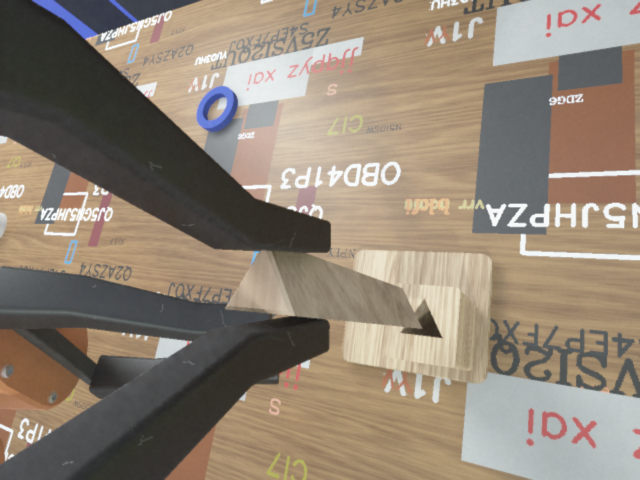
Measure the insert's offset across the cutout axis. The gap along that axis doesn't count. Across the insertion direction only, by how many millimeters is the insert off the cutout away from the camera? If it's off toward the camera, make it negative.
+4.3 mm

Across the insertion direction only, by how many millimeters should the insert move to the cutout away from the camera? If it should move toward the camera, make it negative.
-4.3 mm

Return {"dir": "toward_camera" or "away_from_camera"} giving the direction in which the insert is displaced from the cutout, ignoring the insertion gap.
{"dir": "away_from_camera"}

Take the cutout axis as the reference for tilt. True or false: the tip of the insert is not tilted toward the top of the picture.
False

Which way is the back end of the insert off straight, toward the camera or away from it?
Toward the camera, by 2°.

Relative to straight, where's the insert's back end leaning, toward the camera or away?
It's leaning toward the camera.
